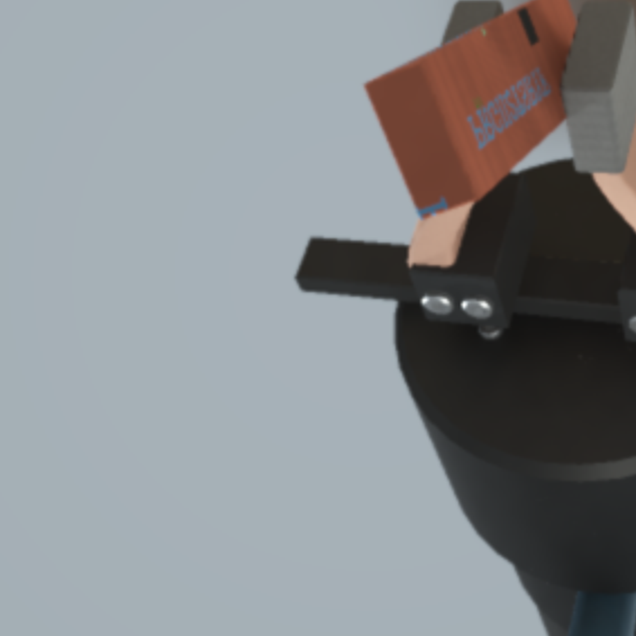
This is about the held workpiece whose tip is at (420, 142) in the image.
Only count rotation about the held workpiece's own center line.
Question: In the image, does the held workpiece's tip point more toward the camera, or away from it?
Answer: Toward

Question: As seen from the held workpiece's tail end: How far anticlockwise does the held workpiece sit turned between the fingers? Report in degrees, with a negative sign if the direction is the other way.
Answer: -23

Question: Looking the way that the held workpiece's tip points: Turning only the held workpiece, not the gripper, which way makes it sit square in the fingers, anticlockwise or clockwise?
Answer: Anticlockwise
